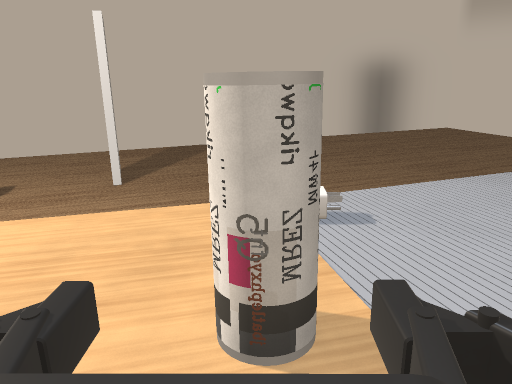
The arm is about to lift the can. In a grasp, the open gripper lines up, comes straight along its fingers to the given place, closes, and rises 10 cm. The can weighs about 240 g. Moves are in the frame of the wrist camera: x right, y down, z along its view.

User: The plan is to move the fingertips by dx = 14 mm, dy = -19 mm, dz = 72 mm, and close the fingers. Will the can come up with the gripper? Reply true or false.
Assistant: true

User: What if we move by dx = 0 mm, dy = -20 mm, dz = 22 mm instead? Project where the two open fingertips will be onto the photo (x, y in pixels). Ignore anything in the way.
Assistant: (122, 233) and (352, 231)

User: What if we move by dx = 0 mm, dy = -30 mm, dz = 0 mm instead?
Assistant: (97, 206) and (370, 203)

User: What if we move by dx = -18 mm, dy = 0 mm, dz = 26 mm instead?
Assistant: (77, 285) and (300, 284)

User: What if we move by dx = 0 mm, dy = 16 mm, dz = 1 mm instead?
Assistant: (99, 357) and (369, 357)

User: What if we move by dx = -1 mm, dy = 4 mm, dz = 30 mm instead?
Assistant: (126, 294) and (344, 293)

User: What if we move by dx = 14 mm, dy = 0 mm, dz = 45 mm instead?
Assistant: (174, 275) and (372, 273)
